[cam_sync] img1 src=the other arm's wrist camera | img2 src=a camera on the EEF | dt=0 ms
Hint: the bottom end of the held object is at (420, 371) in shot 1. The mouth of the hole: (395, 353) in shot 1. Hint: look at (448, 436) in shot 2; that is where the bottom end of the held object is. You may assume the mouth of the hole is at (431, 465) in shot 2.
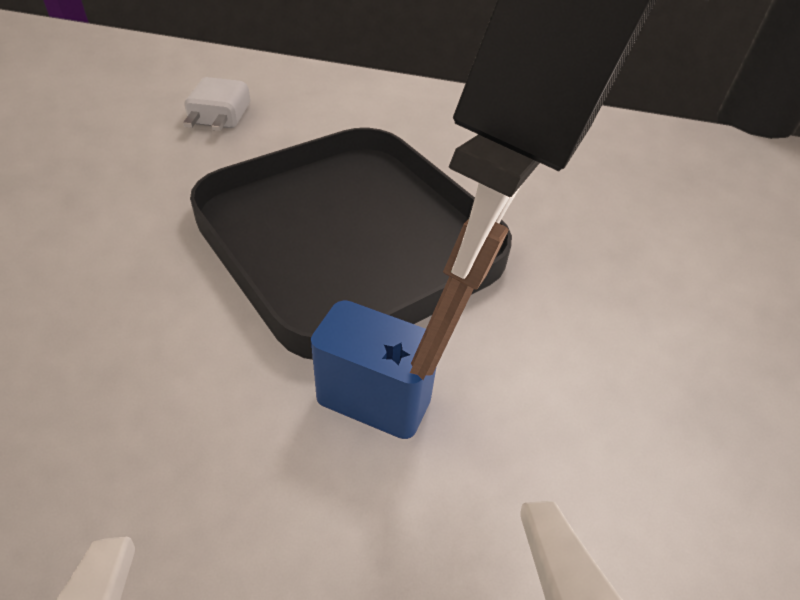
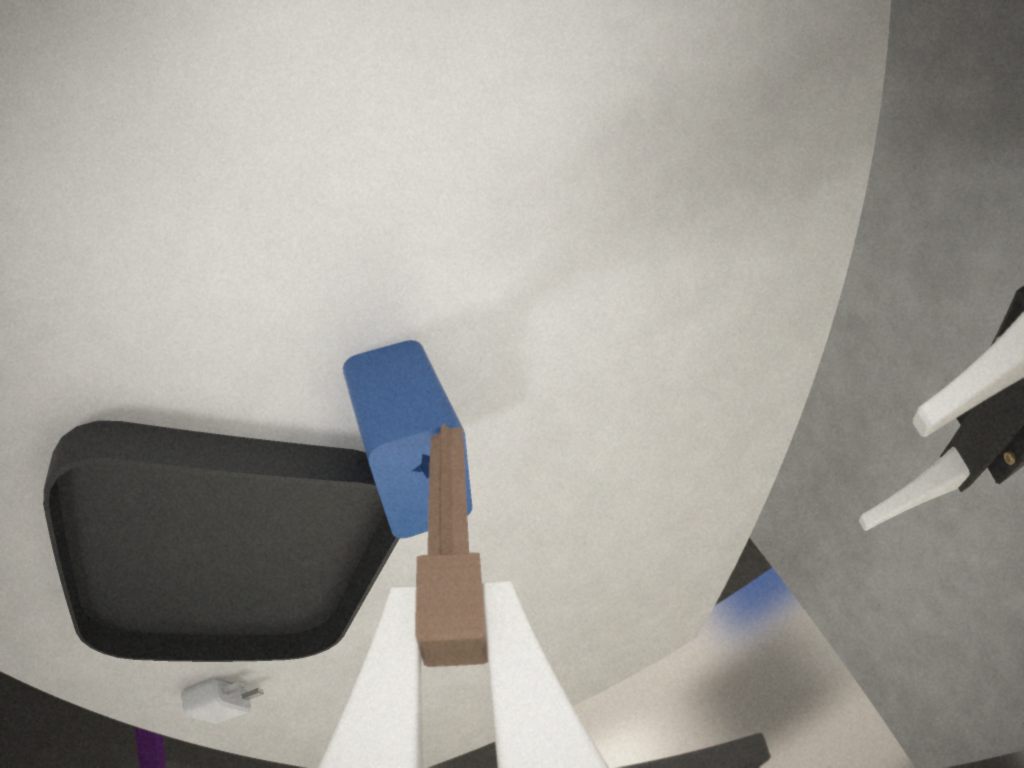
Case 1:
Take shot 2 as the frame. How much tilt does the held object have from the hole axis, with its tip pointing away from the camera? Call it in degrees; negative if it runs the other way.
+12

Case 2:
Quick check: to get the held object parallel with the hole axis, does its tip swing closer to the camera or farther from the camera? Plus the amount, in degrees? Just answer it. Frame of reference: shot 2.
12° closer

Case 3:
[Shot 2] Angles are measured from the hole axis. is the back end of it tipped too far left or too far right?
left

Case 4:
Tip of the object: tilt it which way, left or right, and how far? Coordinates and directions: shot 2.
16° to the left

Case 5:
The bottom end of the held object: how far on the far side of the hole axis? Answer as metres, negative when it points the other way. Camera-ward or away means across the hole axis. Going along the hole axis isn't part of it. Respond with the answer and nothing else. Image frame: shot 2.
-0.0130

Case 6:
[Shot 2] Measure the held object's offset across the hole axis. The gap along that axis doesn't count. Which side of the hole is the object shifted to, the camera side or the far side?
The camera side, 13.0 mm.
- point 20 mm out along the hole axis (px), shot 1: (397, 323)
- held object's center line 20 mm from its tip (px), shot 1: (436, 335)
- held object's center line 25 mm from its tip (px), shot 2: (449, 494)
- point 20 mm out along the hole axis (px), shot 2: (451, 512)
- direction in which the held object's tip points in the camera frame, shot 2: [-0.10, -0.56, 0.82]
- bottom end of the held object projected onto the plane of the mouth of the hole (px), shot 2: (445, 429)
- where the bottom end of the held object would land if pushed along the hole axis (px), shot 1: (419, 375)

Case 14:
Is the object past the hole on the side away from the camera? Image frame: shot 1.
No

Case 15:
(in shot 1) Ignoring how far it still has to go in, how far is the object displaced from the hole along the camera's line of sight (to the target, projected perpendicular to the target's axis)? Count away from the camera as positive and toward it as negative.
-10.5 mm
